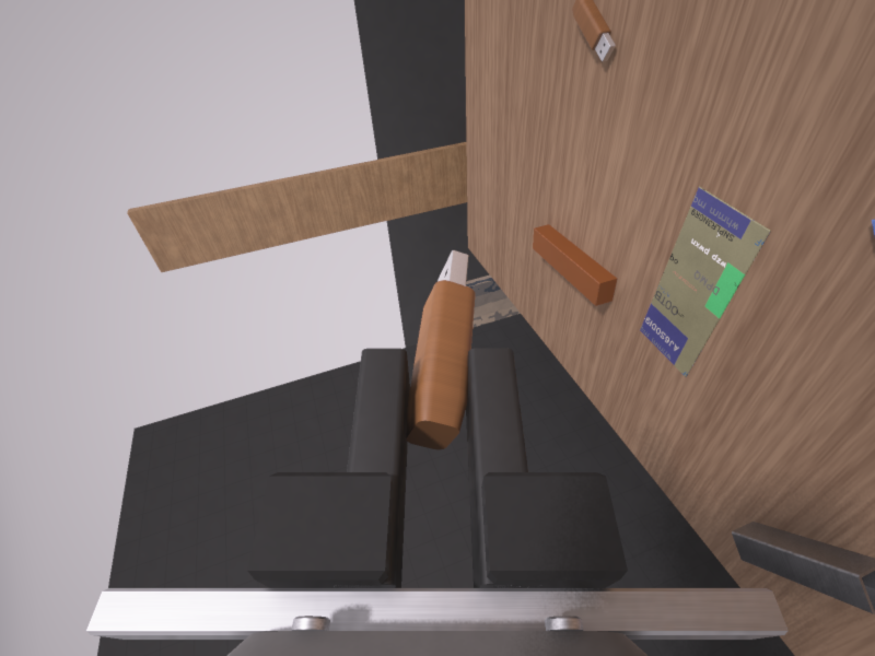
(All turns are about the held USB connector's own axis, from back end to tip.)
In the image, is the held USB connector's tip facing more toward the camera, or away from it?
Away
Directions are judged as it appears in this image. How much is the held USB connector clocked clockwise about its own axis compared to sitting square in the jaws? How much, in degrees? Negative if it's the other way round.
18
